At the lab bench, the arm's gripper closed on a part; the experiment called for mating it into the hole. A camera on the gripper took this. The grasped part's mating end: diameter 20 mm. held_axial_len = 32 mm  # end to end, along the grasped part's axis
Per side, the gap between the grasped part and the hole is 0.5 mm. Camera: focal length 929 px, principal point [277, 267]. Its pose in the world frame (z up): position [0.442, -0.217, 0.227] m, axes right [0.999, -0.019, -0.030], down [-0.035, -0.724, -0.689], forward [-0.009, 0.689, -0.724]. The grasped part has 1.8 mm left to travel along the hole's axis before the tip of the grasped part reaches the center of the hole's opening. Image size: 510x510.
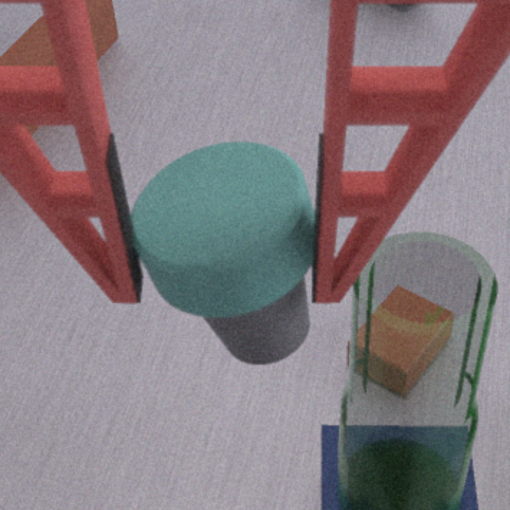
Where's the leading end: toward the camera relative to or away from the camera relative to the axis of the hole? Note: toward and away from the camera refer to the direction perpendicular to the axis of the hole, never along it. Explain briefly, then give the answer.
Leading end at [266, 328], hole at [424, 280]
Gap along the axis ≈ 1.8 mm
Pushed straight in, it lands at [266, 334]
Its miss has a component of 60.5 px toward the camera
Scale that way ≈ 4.15 px/mm
Offset = 60.5 / 4.15 = 14.6 mm
Final answer: Toward

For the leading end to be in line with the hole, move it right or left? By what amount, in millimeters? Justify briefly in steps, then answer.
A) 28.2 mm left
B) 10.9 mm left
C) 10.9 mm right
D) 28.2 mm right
Leading end at [266, 328], hole at [424, 280]
Gap along the axis ≈ 1.8 mm
Pushed straight in, it lands at [266, 334]
Its miss has a component of 155.7 px left
Scale that way ≈ 5.52 px/mm
Offset = 155.7 / 5.52 = 28.2 mm
Final answer: D

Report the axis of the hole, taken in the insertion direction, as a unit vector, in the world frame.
[0.00, 0.00, -1.00]

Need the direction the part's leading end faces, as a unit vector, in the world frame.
[0.20, 0.03, -0.98]

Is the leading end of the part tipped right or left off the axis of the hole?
Right

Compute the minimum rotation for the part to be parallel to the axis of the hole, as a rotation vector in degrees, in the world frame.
[-2, 12, 0]

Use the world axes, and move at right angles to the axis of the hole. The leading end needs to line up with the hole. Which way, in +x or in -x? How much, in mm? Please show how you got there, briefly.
Move right ≈ 28.2 mm, along [1.00, -0.10, 0.00]
Move away from the camera ≈ 14.6 mm, along [0.10, 1.00, 0.00]
x: 28.2 × 1.0 + 14.6 × 0.1 = 29.7 mm
Final answer: +x, 29.7 mm

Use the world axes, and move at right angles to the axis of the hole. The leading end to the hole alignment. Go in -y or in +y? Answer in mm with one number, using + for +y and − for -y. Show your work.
Move right ≈ 28.2 mm, along [1.00, -0.10, 0.00]
Move away from the camera ≈ 14.6 mm, along [0.10, 1.00, 0.00]
y: 28.2 × -0.1 + 14.6 × 1.0 = 11.8 mm
Final answer: 11.8

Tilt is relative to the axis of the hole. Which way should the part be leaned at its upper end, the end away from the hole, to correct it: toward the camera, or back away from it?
Back away from it

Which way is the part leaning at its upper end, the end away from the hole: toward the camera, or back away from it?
Toward the camera
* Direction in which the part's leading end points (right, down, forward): [0.23, 0.65, 0.73]
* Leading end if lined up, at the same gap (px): [425, 274]
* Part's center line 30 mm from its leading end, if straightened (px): [258, 202]
